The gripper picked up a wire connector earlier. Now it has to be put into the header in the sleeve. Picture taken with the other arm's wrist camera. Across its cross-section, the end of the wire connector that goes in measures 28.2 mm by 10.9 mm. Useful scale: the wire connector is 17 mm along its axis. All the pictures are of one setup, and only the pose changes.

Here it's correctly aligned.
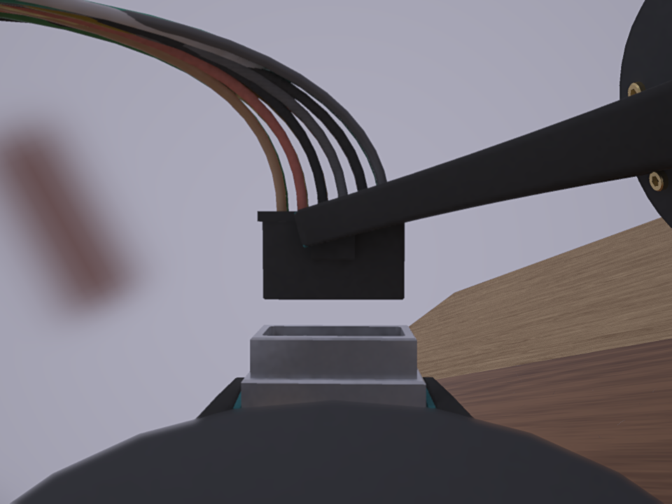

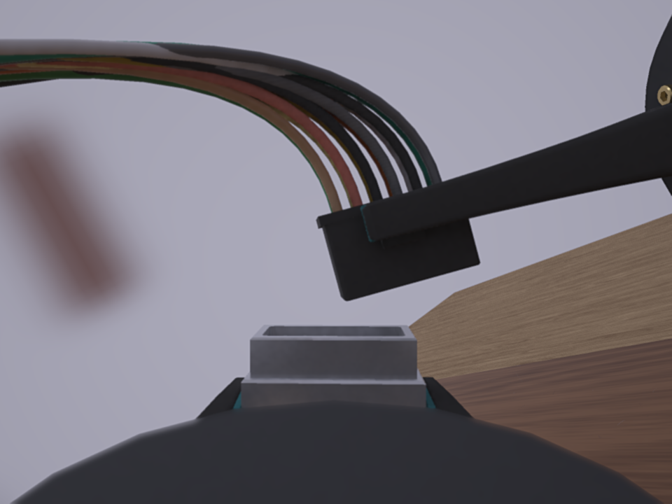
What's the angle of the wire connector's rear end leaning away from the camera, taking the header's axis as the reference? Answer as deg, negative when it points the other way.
0
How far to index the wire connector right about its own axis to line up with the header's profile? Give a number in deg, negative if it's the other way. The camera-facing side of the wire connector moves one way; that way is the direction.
-6
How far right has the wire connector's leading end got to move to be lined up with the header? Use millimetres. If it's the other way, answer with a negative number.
-15.3
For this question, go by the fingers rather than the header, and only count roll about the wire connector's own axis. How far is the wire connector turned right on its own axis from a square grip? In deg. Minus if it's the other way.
1
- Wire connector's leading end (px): (408, 281)
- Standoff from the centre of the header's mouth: 10.3 mm

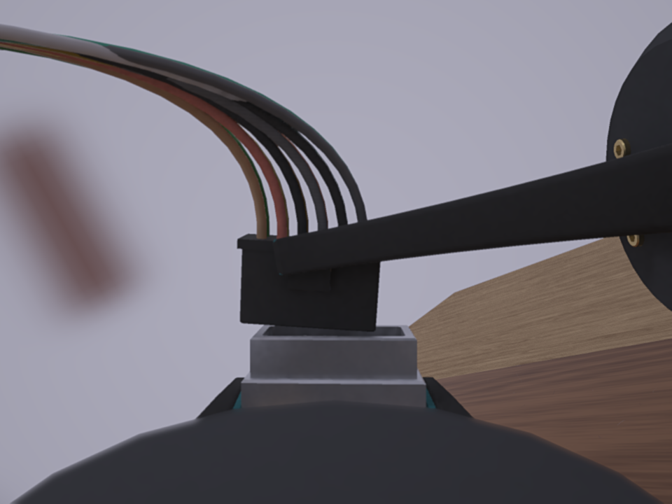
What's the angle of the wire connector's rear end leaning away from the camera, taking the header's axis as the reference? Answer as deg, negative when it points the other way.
-6
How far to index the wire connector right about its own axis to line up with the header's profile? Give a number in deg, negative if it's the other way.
0
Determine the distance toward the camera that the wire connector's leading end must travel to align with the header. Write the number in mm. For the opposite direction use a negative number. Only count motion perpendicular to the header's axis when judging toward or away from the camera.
3.6
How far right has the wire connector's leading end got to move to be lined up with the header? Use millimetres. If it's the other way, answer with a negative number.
5.3
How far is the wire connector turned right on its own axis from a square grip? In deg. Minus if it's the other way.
0
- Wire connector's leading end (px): (309, 321)
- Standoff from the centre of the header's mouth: 1.4 mm

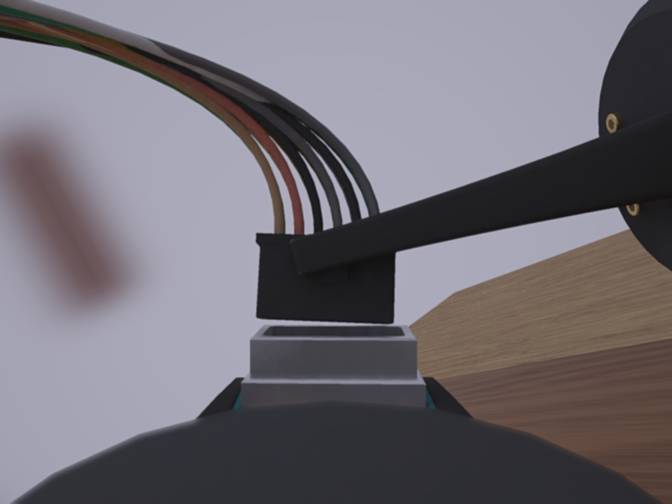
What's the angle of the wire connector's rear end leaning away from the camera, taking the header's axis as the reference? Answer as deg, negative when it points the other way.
11
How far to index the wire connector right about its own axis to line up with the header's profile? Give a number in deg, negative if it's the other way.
-1
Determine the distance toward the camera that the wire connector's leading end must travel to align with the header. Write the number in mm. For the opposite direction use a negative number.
2.1
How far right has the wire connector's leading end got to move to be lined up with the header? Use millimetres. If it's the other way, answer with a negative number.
1.9
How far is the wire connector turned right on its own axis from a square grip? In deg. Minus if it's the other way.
0
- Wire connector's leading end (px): (325, 321)
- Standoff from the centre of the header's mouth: 1.6 mm

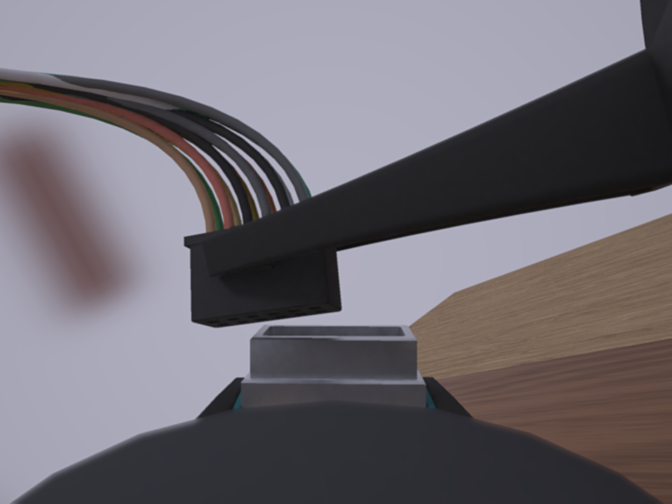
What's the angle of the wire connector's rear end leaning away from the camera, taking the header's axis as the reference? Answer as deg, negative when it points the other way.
19
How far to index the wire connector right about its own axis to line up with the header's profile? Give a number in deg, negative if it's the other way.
13
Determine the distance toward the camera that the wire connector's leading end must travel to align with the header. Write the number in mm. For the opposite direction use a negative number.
-5.0
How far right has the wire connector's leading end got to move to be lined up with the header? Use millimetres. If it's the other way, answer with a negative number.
13.5
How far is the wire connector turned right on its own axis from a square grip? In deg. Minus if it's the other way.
12
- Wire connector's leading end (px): (267, 316)
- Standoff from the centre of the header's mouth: 3.9 mm

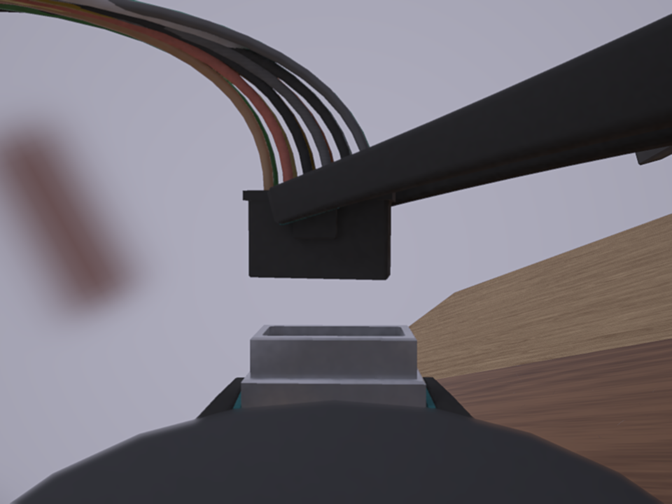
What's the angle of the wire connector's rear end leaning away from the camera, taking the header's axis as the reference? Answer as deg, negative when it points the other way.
-1
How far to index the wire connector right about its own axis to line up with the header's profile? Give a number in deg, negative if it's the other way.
8
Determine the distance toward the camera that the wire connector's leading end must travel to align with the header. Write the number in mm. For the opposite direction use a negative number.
0.2
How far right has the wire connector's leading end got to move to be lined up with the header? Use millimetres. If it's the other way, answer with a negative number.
2.7
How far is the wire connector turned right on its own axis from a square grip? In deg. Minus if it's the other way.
9
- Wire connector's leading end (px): (320, 276)
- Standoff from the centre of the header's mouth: 11.3 mm

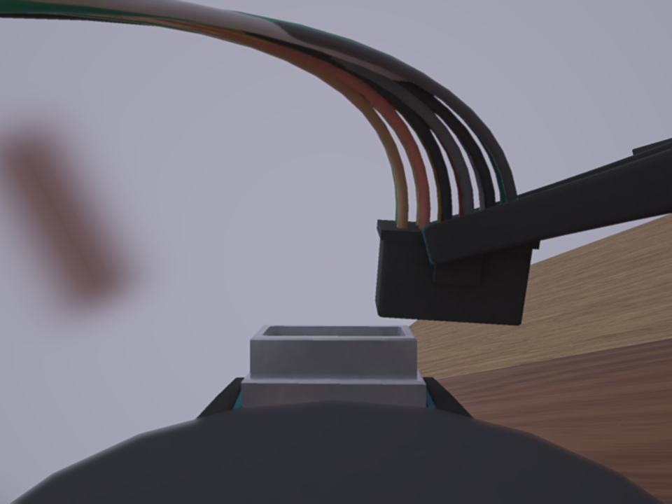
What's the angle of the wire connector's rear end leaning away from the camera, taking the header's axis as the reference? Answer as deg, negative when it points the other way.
-11
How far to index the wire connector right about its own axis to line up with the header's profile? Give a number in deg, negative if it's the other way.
-1
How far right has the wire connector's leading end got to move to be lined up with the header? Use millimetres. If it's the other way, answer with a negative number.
-22.7
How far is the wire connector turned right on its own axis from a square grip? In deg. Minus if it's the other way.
0
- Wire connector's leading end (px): (444, 312)
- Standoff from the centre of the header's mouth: 4.0 mm

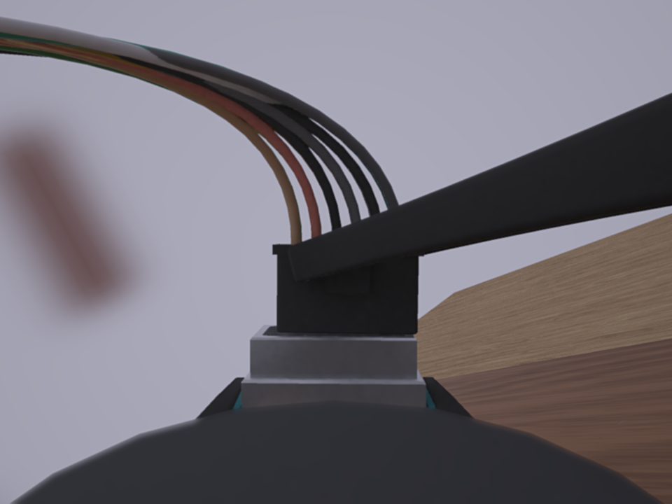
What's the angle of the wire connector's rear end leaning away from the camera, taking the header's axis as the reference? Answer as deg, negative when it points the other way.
0
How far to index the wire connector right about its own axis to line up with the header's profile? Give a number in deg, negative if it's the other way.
-1
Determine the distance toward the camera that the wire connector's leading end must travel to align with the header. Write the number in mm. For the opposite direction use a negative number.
0.1
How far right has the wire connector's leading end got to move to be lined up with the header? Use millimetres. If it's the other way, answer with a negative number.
-2.6
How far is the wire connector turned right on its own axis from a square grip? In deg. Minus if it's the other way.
25
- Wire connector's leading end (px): (346, 329)
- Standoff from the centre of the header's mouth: 0.4 mm
